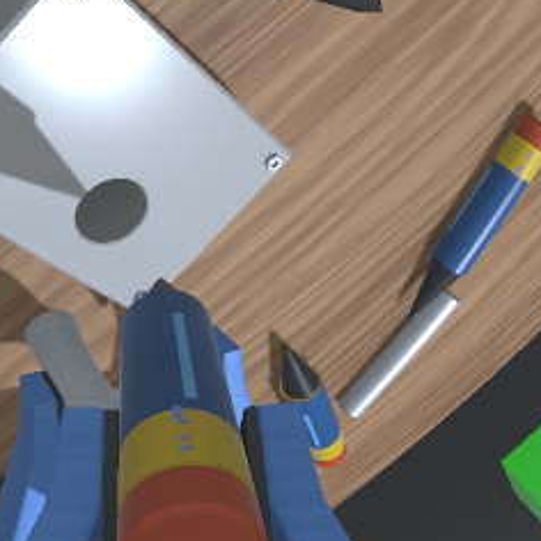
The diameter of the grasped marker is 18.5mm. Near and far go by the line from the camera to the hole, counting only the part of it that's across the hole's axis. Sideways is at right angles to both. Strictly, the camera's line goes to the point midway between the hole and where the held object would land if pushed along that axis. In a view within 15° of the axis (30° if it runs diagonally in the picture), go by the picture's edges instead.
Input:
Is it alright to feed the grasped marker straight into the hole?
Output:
No. Tilt the grasped marker's rear end 9 degrees to the right and 29 degrees away from the viewer, pivoting on its leading end. Shift the grasped marker 3.5 mm toward the viewer. Then push it straight in.
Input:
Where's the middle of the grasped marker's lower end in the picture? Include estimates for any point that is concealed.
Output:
[160, 281]
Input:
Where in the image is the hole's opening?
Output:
[112, 212]
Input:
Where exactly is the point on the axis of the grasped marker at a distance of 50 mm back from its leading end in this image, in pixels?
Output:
[172, 377]
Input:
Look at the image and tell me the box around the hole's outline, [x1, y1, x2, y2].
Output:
[75, 179, 147, 243]
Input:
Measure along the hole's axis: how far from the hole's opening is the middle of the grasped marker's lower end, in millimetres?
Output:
26.6 mm
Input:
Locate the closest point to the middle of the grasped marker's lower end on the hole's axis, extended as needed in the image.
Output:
[153, 274]
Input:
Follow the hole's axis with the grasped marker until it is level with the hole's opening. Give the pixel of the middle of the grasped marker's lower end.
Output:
[119, 219]
